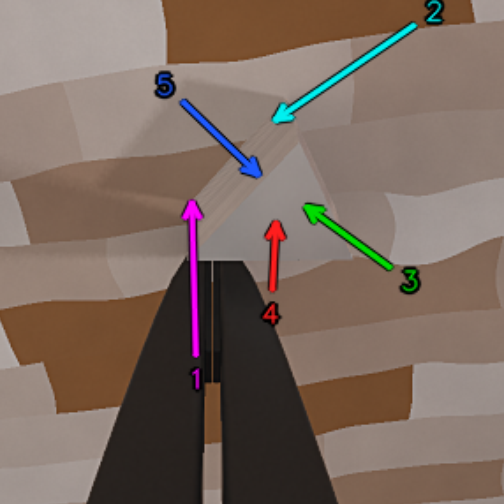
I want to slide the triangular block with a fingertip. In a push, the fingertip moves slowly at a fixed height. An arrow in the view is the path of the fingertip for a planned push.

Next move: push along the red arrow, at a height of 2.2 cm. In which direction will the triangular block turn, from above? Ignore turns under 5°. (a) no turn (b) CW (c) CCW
a
